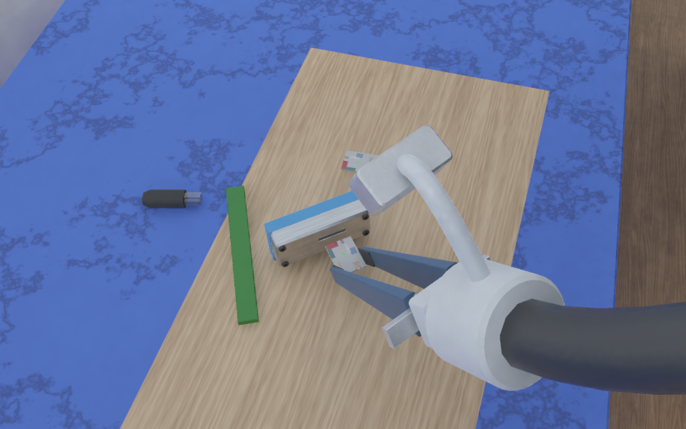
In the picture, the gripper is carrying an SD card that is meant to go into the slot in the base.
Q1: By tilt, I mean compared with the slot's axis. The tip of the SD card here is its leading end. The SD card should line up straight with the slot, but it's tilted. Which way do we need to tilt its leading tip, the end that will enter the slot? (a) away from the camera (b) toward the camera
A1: a

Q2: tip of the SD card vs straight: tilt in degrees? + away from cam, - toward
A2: -5°

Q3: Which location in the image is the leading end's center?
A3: (337, 241)

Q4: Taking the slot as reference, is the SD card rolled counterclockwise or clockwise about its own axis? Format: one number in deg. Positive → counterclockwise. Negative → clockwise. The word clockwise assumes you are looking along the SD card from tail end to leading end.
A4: -2

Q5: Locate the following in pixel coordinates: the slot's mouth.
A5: (332, 235)

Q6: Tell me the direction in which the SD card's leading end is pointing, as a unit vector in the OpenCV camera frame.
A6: [-0.42, -0.77, 0.49]

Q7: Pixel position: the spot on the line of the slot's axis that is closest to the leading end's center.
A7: (336, 242)

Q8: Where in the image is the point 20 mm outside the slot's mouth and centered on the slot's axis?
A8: (341, 252)

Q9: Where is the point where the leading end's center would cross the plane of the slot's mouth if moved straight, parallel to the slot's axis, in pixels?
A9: (334, 234)

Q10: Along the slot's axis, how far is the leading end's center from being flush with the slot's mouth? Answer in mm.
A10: 8.1 mm
